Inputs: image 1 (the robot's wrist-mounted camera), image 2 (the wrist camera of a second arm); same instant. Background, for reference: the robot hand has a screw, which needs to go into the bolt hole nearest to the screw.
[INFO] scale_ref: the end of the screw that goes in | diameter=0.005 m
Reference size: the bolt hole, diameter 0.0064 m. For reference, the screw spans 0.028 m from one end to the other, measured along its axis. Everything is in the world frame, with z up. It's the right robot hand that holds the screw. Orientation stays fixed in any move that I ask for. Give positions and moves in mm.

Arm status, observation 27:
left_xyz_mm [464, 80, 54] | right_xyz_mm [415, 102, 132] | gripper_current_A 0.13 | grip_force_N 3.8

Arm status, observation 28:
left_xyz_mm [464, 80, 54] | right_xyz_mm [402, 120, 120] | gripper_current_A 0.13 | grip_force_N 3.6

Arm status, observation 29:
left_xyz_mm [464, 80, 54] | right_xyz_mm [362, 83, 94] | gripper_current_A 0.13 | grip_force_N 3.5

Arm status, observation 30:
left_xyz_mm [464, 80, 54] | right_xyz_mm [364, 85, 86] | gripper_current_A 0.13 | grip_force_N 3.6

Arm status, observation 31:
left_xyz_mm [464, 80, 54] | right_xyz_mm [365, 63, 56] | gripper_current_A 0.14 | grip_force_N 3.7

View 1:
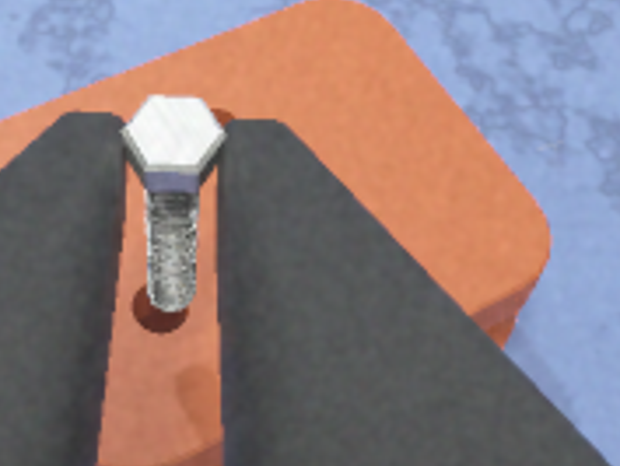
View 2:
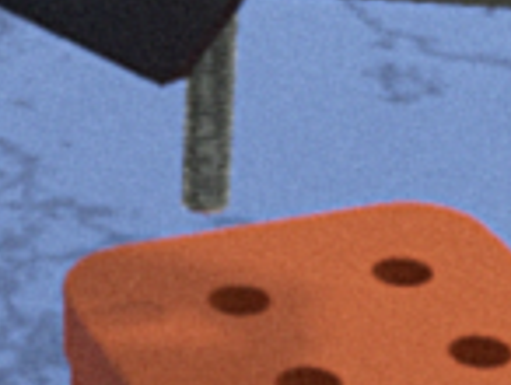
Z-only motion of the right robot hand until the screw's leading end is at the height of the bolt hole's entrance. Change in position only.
[0, 0, -11]
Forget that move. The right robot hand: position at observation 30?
[364, 85, 86]
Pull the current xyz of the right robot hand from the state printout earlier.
[365, 63, 56]
